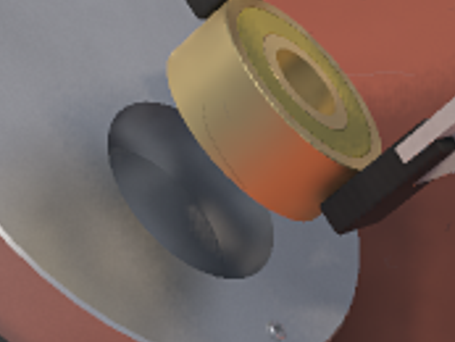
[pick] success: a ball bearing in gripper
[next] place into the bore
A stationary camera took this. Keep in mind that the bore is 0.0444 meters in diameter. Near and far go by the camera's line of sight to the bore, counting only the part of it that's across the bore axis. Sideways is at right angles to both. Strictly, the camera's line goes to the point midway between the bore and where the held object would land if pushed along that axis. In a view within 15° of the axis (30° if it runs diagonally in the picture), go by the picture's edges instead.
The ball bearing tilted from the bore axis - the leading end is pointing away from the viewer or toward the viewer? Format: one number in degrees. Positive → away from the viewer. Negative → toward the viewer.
-9
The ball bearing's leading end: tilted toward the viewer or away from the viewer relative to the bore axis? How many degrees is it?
9° toward
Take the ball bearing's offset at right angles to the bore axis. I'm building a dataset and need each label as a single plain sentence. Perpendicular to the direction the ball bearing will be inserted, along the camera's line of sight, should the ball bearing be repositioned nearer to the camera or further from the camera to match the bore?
It should be repositioned further from the camera.
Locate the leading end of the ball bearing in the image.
[247, 133]
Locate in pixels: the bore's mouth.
[193, 189]
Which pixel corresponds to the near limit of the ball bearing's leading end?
[214, 162]
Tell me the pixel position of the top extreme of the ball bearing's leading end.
[175, 49]
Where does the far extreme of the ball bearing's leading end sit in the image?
[277, 106]
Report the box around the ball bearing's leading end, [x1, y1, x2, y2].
[166, 46, 323, 221]
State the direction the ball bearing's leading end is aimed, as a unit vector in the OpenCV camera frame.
[-0.71, 0.56, 0.42]
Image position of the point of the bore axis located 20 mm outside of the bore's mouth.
[254, 135]
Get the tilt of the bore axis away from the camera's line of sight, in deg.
56
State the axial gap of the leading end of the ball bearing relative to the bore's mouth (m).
0.0213
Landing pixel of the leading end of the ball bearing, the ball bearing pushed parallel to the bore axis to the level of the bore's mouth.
[182, 191]
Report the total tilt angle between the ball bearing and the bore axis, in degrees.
9
